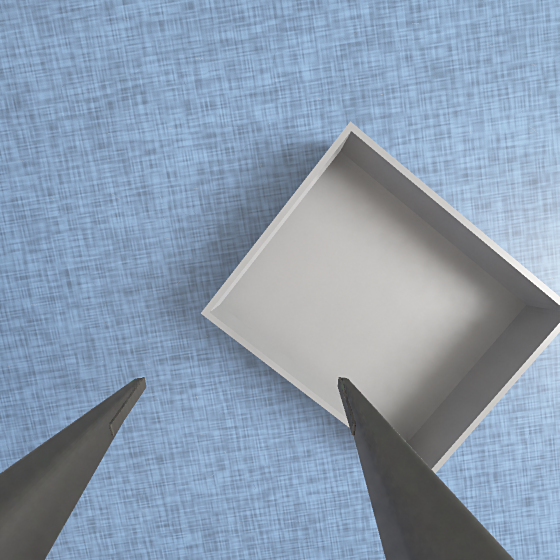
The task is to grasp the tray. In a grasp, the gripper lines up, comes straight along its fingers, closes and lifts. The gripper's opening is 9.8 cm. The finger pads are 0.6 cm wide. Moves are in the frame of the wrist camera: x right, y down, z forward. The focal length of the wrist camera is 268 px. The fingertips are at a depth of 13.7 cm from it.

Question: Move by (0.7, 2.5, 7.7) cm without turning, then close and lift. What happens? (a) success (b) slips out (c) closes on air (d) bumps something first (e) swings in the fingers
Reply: d
